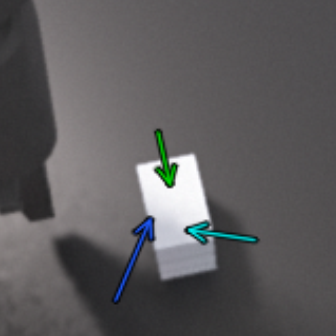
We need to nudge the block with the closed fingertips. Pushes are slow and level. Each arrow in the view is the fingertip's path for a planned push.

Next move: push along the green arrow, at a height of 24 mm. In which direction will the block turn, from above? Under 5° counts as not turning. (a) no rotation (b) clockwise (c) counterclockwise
a
